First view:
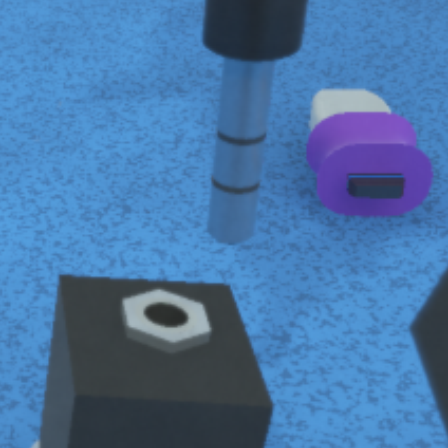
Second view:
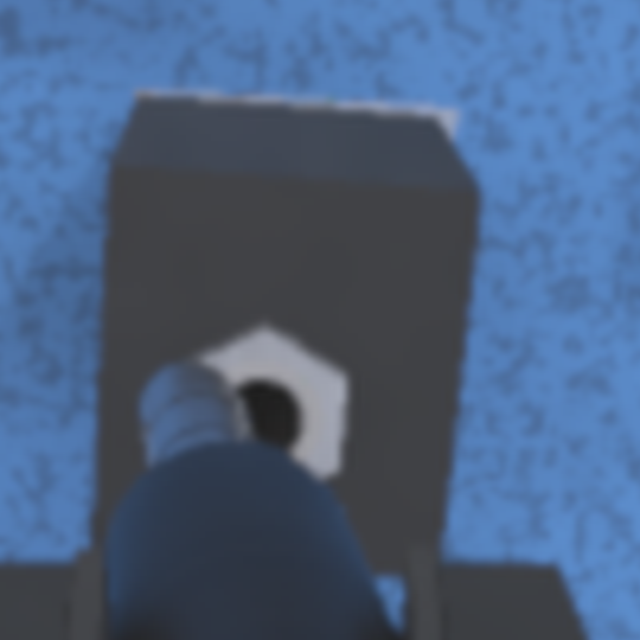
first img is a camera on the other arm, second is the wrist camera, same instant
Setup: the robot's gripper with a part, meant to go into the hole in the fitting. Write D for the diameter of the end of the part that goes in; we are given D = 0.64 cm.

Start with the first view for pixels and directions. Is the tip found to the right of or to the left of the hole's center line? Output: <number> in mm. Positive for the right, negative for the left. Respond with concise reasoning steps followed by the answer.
Tip at (229, 235), hole at (166, 314)
Gap along the axis ≈ 18.6 mm
Pushed straight in, it lands at (207, 343)
Its miss has a component of 46.3 px to the right
Scale that way ≈ 6.87 px/mm
Offset = 46.3 / 6.87 = 6.7 mm
So: 6.7
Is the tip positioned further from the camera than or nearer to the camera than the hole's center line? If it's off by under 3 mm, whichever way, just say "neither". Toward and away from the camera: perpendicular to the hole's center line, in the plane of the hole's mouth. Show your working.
The first view: tip at (229, 235), hole at (166, 314)
The second view: tip at (189, 405), hole at (260, 420)
Let g be the gap along the axis, d the offset away from the first view's camera, and s the offset to the right in the first view
s ≈ 6.7 mm
In the first view it looks 12.6 mm out along the axis: 0.84 g + 0.55 d - 0.01 s = 12.6
In the second view it looks -1.0 mm out along the axis: 0.32 g + 0.89 d - 0.32 s = -1.0
Solving: g = 18.6 mm, d = -5.4 mm
So: Nearer
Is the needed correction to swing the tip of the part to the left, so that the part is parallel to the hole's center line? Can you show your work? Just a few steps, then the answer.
Tip at (229, 235)
30 mm back along its center line: (251, 40)
If it were straight, that would be at (270, 34)
The difference has a component of 17.8 px to the left
At about 8.23 px/mm, that's 17.8 / 8.23 = 2.2 mm
Its rear end leans asin(2.2 / 30) = 4° that way, so its tip points to the right
So: Yes
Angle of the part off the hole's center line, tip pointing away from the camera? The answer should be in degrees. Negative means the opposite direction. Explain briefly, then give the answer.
If it were straight, the part would be seen about 61° from end-on
It's seen about 56° from end-on
Its rear end leans 61 - 56 = 5° nearer to the camera, so its tip points further from the camera
So: 5
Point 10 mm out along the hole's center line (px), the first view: (175, 259)
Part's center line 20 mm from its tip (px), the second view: (213, 498)
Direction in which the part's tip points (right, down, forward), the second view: [-0.10, -0.31, 0.95]
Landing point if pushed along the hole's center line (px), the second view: (198, 328)
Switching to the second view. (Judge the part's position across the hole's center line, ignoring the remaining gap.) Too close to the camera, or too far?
Too close.
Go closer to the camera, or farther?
Farther.
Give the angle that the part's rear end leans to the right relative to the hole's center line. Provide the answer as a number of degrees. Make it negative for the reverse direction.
5
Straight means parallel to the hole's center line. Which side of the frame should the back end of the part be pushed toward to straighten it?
Left
